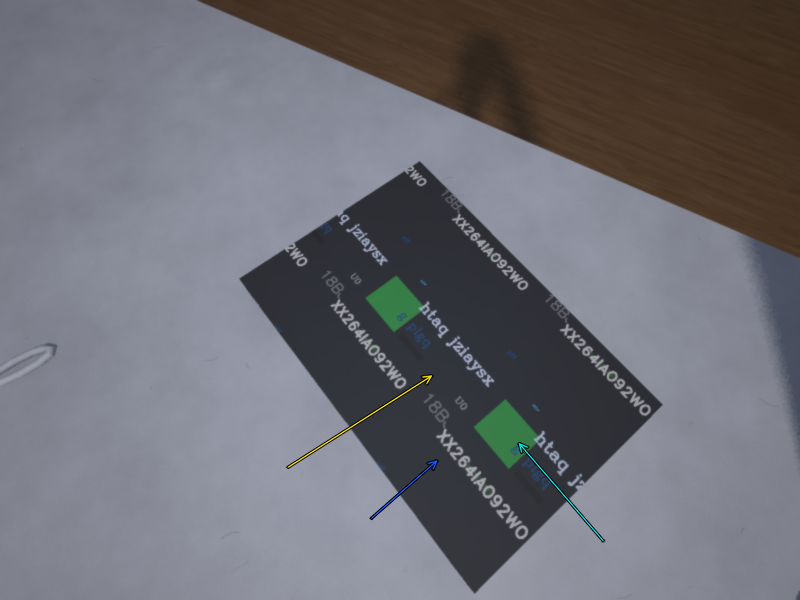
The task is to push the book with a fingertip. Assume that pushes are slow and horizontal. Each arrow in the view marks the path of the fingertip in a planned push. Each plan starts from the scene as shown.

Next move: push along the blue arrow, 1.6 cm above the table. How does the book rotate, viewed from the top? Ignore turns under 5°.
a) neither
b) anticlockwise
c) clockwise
b

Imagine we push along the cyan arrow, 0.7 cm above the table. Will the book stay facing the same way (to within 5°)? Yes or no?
Yes

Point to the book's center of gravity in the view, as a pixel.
[440, 344]
